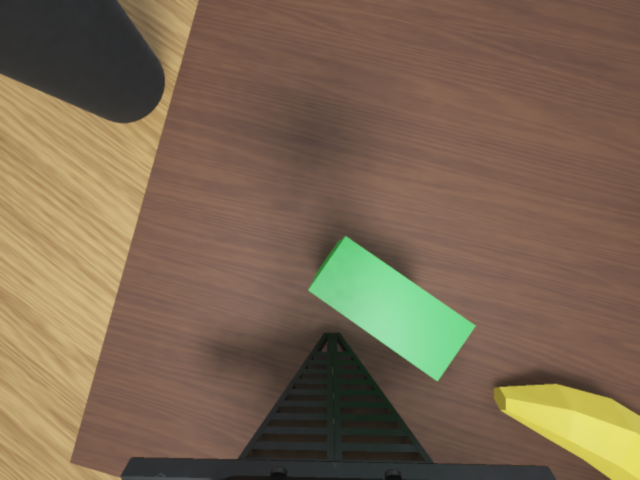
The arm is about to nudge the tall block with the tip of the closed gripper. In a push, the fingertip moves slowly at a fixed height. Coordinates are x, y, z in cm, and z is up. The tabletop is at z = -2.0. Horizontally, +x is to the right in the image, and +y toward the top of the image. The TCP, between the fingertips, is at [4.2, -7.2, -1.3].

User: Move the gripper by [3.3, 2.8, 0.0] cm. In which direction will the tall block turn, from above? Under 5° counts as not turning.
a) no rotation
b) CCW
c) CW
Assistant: b
